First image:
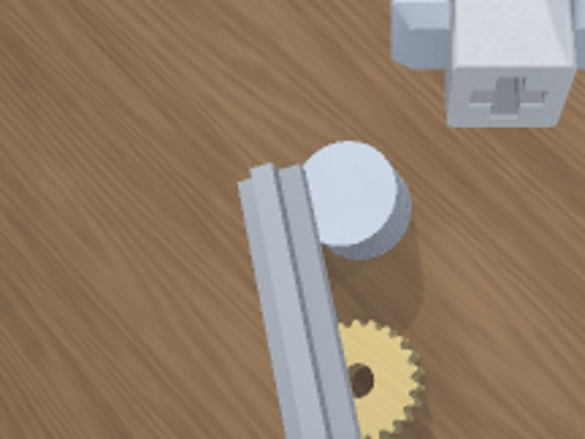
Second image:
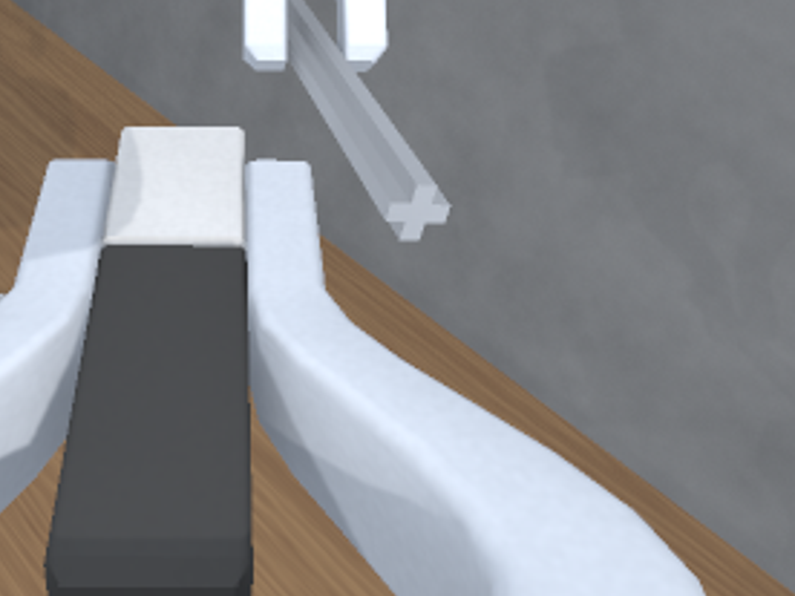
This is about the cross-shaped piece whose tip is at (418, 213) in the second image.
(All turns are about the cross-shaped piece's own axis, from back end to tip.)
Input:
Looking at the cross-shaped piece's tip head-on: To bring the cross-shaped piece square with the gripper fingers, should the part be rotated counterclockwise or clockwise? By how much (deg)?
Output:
Counterclockwise, 12°
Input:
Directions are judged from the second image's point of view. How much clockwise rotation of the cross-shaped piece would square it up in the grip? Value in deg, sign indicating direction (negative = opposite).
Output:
-12
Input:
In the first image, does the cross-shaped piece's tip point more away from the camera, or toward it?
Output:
Away
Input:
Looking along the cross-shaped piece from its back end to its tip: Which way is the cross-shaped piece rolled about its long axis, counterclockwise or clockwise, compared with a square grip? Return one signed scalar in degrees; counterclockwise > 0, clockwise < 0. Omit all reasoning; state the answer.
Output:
+12
